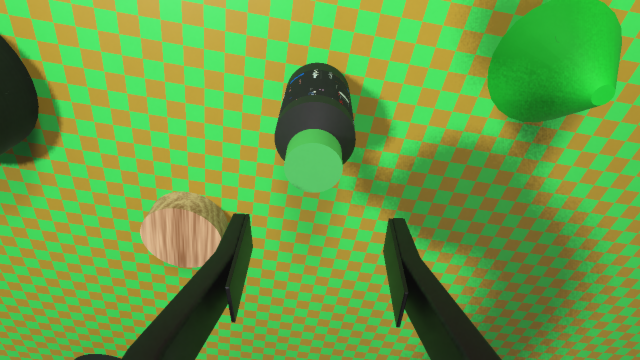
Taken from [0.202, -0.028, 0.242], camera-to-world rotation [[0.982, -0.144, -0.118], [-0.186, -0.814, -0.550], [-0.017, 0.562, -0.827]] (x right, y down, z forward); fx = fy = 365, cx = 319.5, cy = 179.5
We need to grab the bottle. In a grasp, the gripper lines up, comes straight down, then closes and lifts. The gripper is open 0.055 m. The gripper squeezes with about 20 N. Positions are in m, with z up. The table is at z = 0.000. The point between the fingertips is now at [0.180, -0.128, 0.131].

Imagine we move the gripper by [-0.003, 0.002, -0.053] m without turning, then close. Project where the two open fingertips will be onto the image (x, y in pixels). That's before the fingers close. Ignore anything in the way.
[261, 160] and [365, 163]

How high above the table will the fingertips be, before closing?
0.078 m

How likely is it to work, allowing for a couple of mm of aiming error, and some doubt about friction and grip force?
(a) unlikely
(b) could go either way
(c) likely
c
